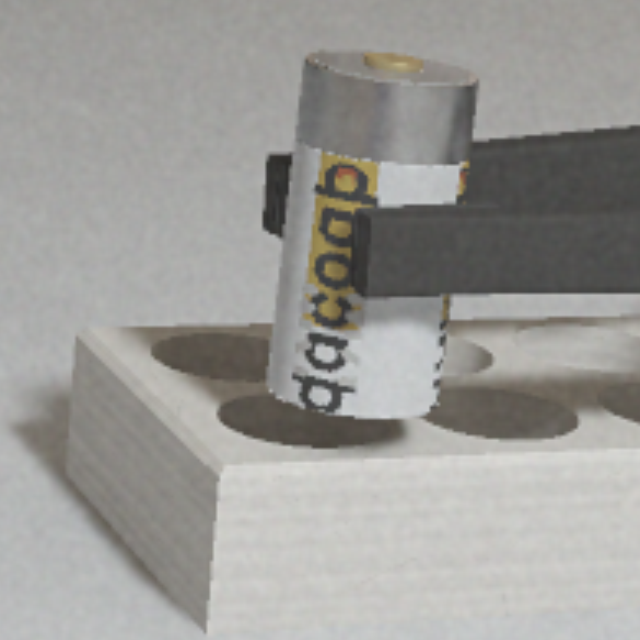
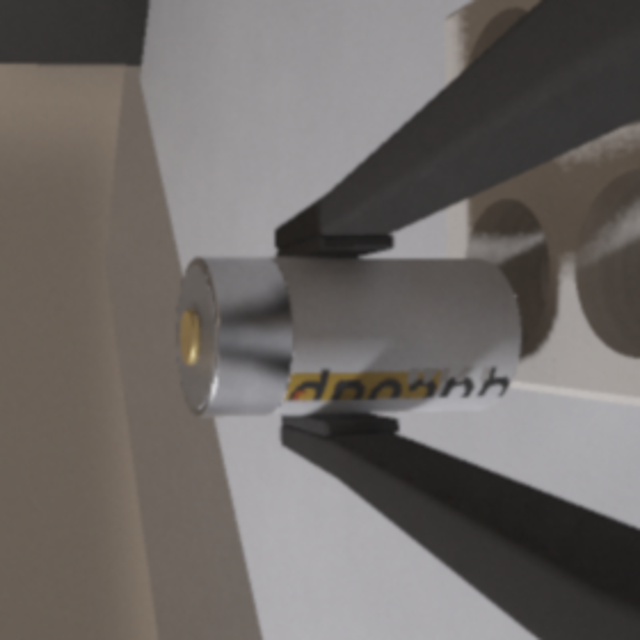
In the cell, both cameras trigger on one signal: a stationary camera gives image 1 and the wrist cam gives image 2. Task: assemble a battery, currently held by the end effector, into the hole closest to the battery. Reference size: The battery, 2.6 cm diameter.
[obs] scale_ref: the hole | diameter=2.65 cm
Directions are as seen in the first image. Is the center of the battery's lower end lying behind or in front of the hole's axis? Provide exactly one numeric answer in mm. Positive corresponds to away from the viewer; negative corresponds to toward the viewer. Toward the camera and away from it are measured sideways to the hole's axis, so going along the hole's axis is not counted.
-8.2
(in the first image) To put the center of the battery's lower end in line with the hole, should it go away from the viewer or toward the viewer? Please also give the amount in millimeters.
Away, 8.2 mm
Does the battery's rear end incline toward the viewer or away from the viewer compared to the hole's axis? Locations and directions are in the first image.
Away
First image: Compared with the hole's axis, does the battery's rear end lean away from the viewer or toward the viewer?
Away
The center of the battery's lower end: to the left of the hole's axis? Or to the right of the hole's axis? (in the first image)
Right
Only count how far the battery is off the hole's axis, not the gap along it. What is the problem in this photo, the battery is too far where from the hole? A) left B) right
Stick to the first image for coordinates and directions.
B
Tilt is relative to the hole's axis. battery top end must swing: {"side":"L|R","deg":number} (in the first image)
{"side":"L","deg":1.5}
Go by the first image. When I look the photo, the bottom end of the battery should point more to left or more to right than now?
right
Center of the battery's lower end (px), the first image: (352, 395)
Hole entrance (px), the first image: (302, 420)
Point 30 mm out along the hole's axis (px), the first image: (320, 230)
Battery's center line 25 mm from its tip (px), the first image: (371, 233)
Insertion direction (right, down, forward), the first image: [-0.09, 0.96, 0.27]
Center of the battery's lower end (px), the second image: (475, 334)
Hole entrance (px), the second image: (503, 274)
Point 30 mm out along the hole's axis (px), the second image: (340, 277)
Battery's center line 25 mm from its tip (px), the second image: (339, 335)
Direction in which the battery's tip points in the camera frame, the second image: [0.99, -0.01, 0.17]
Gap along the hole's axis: 7.2 mm
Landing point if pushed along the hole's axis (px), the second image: (514, 333)
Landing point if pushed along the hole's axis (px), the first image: (347, 440)
